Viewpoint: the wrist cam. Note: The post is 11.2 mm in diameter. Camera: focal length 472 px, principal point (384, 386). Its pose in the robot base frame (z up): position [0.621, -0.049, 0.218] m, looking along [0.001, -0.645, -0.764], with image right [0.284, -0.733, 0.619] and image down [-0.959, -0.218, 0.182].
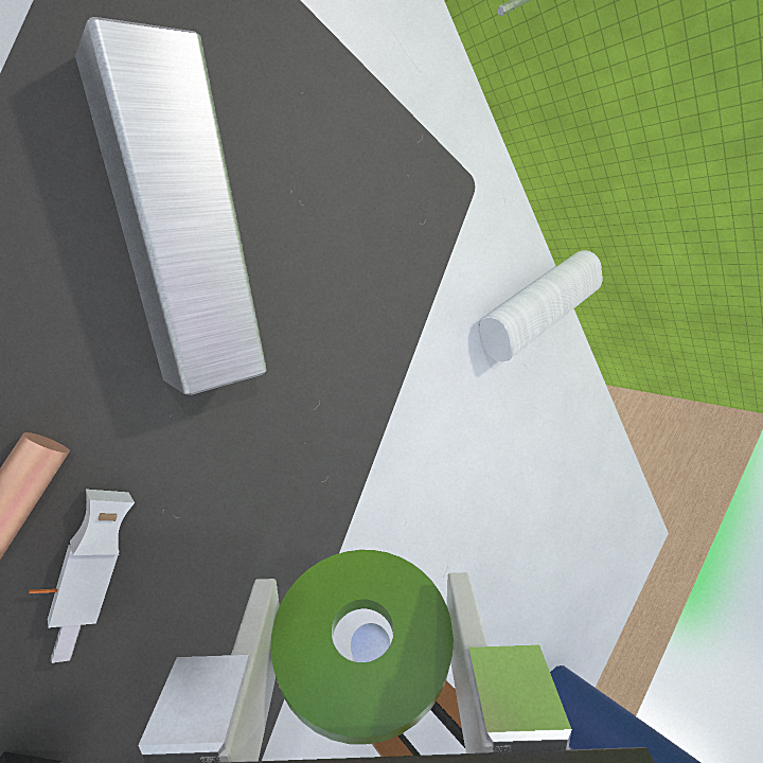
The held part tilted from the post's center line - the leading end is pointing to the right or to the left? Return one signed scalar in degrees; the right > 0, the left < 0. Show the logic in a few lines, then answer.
Leading end at (363, 638)
10 mm back along its center line: (362, 620)
If it were straight, that would be at (361, 626)
The difference has a component of 0.4 px to the right
At about 3.93 px/mm, that's 0.4 / 3.93 = 0.1 mm
Its back end leans asin(0.1 / 10) = 1° that way, so its leading end points to the left
=> -1
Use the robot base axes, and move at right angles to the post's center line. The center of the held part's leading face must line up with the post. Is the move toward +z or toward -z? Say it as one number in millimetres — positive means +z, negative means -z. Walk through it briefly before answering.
Move to the right ≈ 1.9 mm, along [0.28, -0.73, 0.62]
Move toward the bottom of the picture ≈ -0.5 mm, along [-0.70, 0.29, 0.66]
z: 1.9 × 0.62 + -0.5 × 0.66 = 0.8 mm
=> +0.8
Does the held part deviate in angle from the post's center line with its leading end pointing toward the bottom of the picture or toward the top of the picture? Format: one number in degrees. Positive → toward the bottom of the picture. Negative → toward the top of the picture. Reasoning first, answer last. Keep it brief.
Leading end at (363, 638)
10 mm back along its center line: (362, 620)
If it were straight, that would be at (361, 626)
The difference has a component of 6.4 px toward the top of the picture
At about 4.2 px/mm, that's 6.4 / 4.2 = 1.5 mm
Its back end leans asin(1.5 / 10) = 9° that way, so its leading end points toward the bottom of the picture
=> +9
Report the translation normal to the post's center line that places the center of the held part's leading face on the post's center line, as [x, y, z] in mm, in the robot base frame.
[0.8, -1.5, 0.9]
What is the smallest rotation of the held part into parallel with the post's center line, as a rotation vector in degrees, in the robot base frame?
[2, -6, 6]
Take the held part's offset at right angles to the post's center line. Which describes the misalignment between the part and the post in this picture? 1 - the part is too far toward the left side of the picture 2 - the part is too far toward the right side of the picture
1
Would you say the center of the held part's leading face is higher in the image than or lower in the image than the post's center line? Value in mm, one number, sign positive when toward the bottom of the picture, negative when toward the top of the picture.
+0.5
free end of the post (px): (370, 644)
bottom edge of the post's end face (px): (370, 666)
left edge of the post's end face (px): (350, 644)
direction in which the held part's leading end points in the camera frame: [-0.01, 0.79, 0.61]
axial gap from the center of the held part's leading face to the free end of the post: 7.0 mm
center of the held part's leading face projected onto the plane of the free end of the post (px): (363, 646)
